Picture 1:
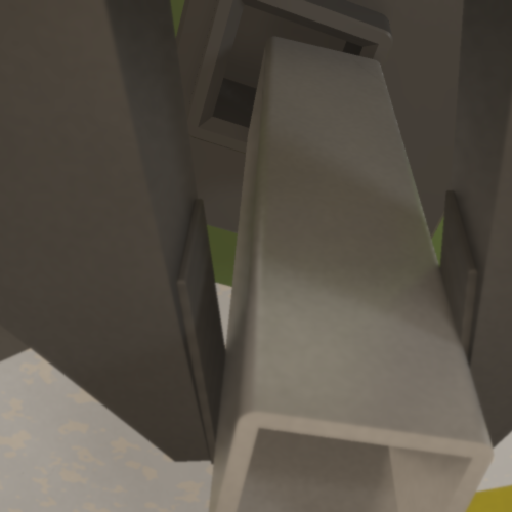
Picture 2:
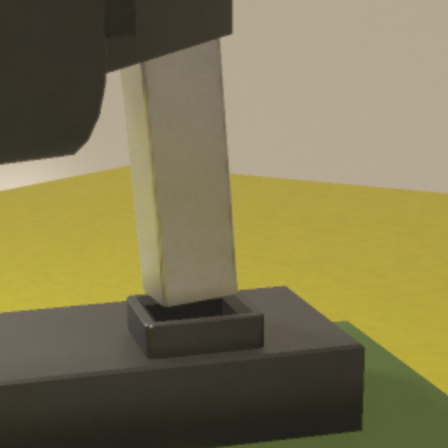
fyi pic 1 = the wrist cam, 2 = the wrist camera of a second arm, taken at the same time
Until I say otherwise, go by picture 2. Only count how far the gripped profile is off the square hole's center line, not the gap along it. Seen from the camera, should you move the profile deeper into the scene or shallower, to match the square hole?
Shallower

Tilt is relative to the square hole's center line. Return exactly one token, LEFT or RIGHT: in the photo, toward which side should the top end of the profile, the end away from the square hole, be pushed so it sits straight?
RIGHT

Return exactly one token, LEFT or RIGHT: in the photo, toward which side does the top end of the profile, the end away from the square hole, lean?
LEFT

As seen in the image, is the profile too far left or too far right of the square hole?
Too far left

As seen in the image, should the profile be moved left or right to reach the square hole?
Right

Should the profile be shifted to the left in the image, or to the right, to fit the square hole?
It should be shifted to the right.
